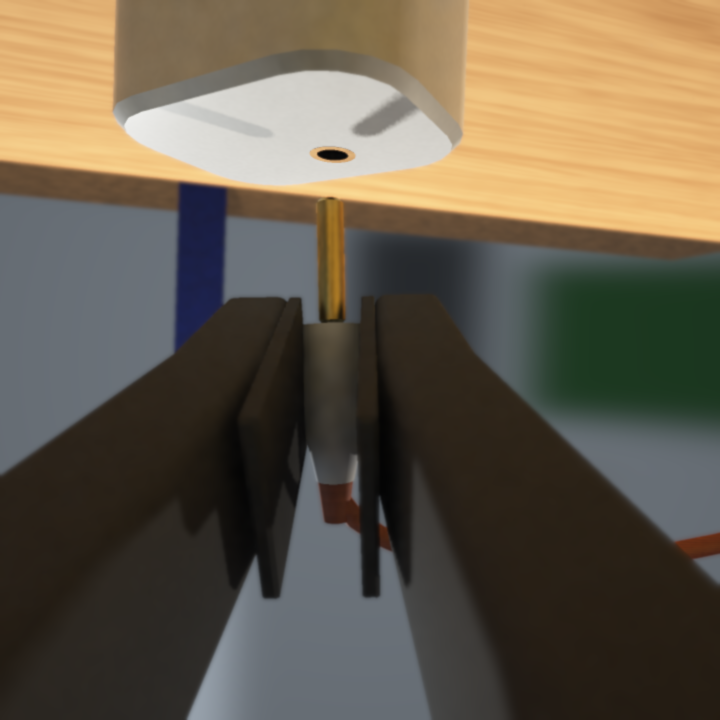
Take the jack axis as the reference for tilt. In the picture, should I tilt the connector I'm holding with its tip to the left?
No
